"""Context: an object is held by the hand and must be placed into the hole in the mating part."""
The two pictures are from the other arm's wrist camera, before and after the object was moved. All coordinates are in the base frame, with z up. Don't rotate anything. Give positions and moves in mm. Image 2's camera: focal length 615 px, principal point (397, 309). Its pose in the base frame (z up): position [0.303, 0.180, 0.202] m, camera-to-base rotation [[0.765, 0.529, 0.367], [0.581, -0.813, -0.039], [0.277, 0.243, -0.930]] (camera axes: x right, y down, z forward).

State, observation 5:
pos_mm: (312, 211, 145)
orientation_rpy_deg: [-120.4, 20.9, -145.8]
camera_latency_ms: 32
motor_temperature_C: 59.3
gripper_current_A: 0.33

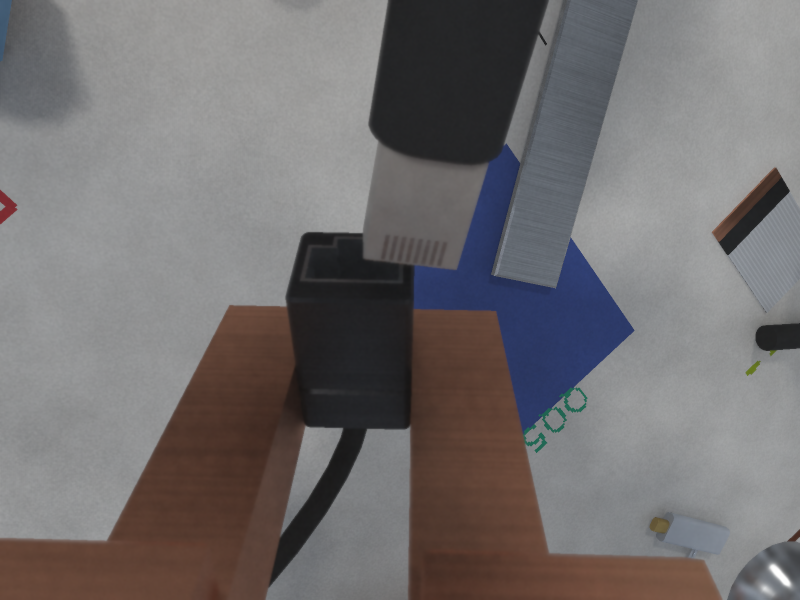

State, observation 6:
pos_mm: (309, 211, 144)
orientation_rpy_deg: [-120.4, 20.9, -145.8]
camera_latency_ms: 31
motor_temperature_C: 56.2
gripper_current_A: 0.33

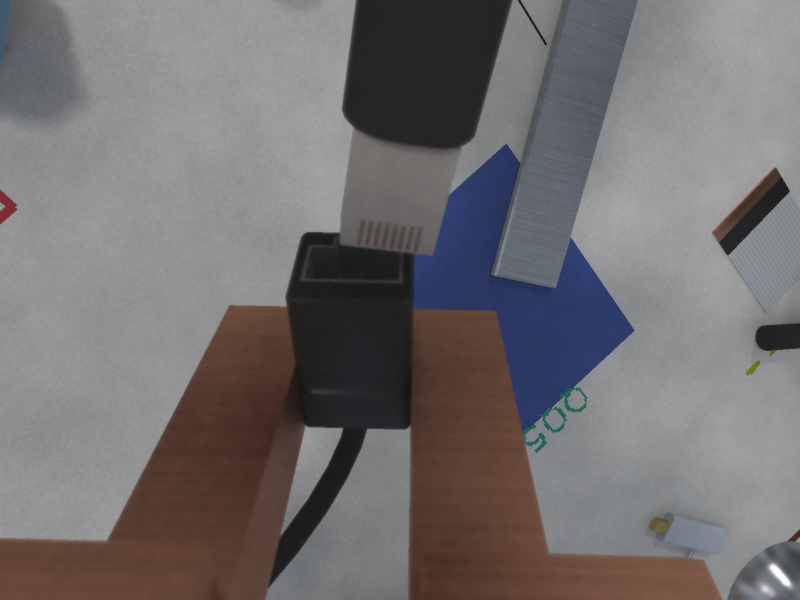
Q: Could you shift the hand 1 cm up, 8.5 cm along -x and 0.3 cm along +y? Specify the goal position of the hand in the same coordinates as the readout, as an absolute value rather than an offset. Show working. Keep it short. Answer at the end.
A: Now at (309, 211, 144)
Move by (-85, 3, 10)
x: 309 - 85 = 224
y: 211 + 3 = 214
z: 144 + 10 = 154
Answer: (224, 214, 154)
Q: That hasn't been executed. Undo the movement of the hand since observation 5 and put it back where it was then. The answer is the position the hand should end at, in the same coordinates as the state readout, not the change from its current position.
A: (312, 211, 145)
